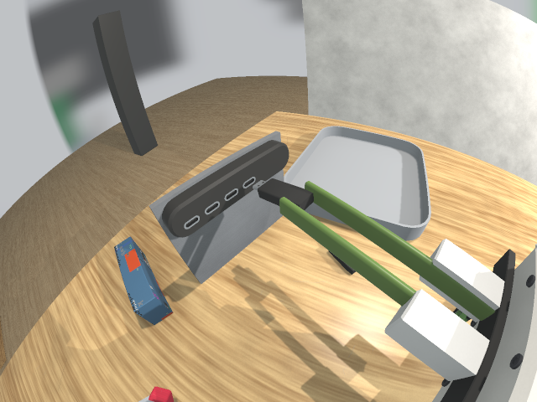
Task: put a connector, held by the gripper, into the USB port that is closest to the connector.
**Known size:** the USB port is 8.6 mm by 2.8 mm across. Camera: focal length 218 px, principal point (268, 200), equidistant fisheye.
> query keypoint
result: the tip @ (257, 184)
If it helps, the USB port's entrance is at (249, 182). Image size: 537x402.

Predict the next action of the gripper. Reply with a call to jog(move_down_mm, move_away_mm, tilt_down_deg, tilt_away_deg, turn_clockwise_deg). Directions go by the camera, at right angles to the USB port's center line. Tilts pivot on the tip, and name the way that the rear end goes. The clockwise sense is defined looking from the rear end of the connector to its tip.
jog(1.3, 4.4, 5, 5, 0)
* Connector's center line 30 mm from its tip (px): (298, 199)
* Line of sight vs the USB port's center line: 49.0 degrees
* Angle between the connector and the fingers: 11.0 degrees
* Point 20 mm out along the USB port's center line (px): (272, 194)
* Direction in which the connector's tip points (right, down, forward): [-0.71, -0.31, 0.63]
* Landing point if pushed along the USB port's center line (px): (246, 178)
